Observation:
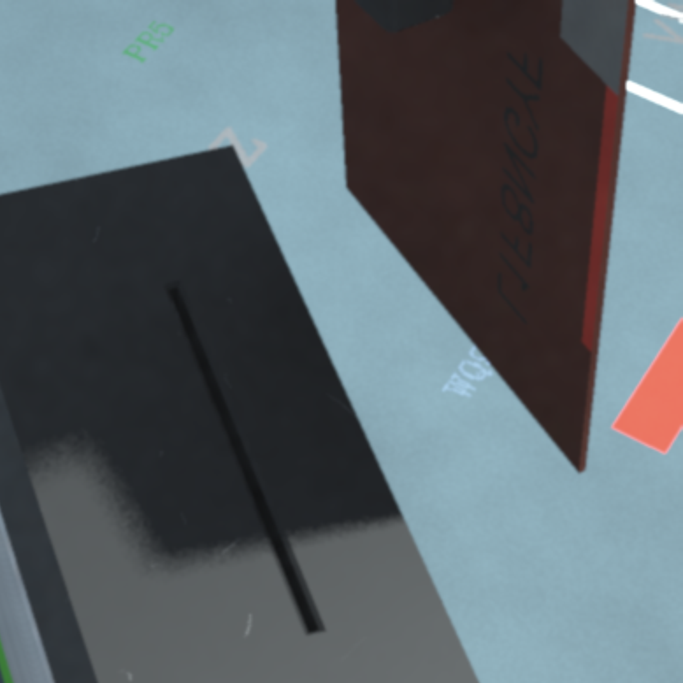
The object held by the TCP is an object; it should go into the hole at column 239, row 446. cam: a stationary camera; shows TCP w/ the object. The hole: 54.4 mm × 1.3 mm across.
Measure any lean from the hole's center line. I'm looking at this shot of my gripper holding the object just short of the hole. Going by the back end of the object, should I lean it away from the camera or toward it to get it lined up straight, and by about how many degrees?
Away from the camera, 3.6°
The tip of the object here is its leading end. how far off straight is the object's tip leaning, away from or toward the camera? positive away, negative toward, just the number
+3.6°
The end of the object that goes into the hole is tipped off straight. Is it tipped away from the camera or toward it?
away
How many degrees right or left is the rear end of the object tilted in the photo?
7.4° left.
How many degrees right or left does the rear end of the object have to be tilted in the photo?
7.4° right.
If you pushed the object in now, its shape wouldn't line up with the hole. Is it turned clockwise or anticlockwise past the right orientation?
It's turned anticlockwise past it.
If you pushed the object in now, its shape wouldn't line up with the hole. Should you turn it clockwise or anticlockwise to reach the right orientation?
Turn it clockwise.
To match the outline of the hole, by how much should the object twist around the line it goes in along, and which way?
Clockwise, 10.3°.
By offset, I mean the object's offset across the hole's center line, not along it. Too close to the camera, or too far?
Too far.
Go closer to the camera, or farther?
Closer.
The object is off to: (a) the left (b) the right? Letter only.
b
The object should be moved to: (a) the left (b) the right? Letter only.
a
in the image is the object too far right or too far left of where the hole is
too far right
